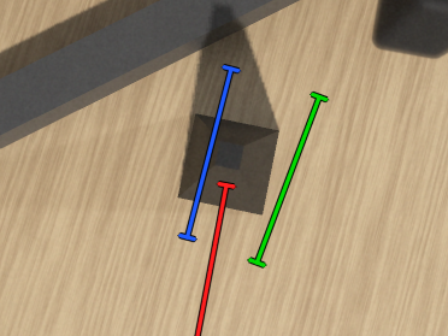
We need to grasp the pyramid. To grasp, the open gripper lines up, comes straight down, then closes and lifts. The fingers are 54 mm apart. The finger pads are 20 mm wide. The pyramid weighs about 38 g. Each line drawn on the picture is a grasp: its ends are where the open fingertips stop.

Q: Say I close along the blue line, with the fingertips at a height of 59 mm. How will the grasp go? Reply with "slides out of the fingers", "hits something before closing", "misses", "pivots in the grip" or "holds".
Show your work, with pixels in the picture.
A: Open fingertips: [187, 237] and [231, 68]
Way in: clear.
The fingers overlap it by 20 mm from their tips.
Width at the pads: 14 mm
Once gripped, the pads press on it about 10° from head-on.
Weight: about 38 g
Center of mass: [228, 162], 2 mm horizontally from the middle of where it's gripped
The pads can hold that.
Answer: holds
